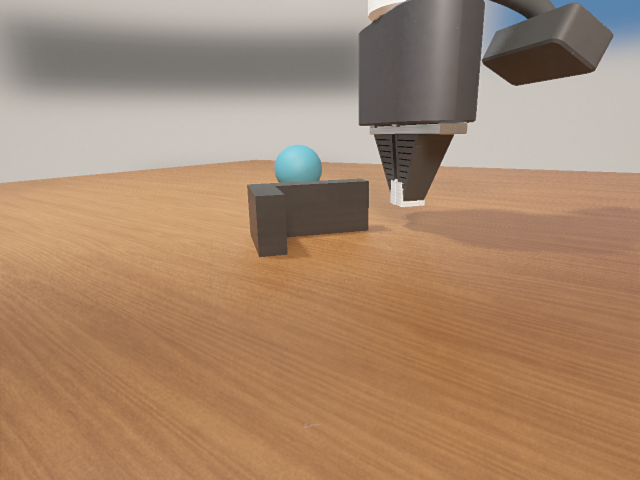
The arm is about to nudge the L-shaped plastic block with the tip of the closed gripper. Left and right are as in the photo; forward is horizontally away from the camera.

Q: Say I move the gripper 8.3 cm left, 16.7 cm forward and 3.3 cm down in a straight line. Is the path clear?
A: No.
